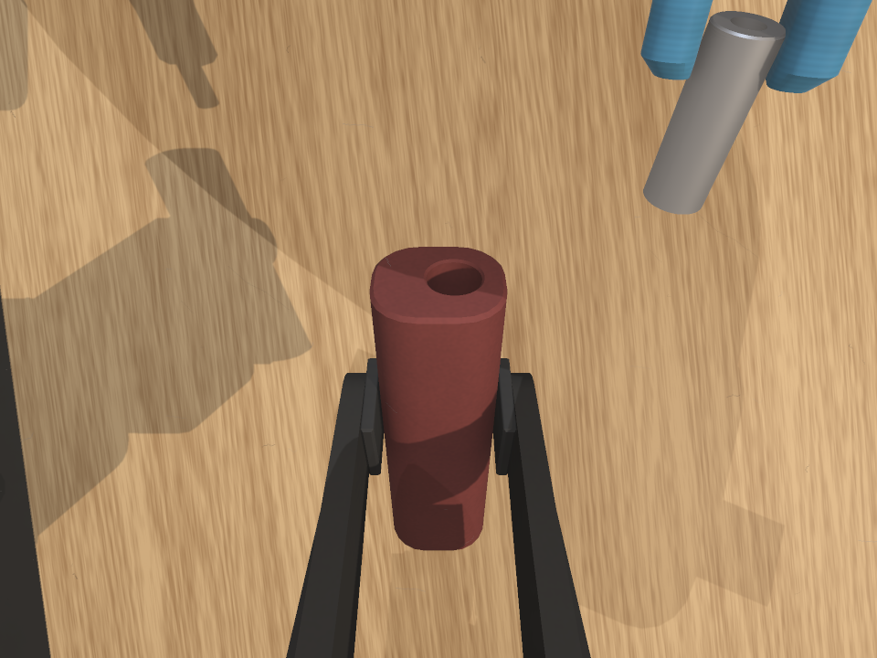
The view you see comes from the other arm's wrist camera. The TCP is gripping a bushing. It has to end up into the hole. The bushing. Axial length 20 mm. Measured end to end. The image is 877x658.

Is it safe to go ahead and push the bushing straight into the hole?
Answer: No. Swing the bushing's rear end 4.7° left and 5.1° away from the camera, pivoting on its tip. Move the bushing 28 mm left and 7 mm away from the camera. Then slide it straight in.
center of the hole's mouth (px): (454, 276)
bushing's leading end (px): (672, 196)
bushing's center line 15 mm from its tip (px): (727, 71)
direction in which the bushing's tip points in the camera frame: [-0.06, 0.67, 0.74]
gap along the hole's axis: 22 mm
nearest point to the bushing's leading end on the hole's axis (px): (457, 149)
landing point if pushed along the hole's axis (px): (630, 330)
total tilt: 7.0°
